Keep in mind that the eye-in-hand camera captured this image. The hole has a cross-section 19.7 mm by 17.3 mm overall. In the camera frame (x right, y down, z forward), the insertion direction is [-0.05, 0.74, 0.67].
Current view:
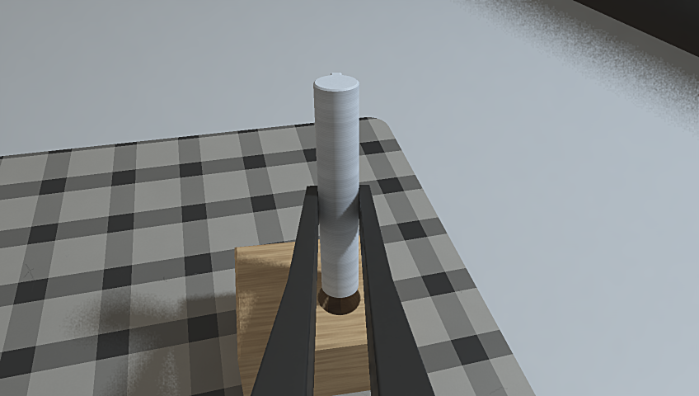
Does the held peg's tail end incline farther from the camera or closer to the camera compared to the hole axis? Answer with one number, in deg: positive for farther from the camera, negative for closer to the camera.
11
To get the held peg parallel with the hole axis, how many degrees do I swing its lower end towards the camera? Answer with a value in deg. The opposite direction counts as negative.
-11
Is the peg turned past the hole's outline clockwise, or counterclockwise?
clockwise
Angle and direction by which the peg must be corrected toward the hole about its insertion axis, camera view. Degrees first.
9° counterclockwise
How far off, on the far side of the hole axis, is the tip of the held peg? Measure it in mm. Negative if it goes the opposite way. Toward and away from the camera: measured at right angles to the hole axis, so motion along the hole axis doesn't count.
2.5
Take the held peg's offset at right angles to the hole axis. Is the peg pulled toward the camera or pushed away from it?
pushed
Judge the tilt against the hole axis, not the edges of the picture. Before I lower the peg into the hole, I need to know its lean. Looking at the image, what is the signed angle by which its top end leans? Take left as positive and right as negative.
4°
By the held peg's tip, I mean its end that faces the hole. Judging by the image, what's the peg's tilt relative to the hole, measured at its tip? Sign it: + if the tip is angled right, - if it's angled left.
4°
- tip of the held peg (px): (340, 286)
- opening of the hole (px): (339, 297)
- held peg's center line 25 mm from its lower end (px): (339, 237)
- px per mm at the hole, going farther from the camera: 1.9
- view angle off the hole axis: 37°
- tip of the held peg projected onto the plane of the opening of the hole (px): (339, 292)
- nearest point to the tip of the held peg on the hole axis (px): (339, 291)
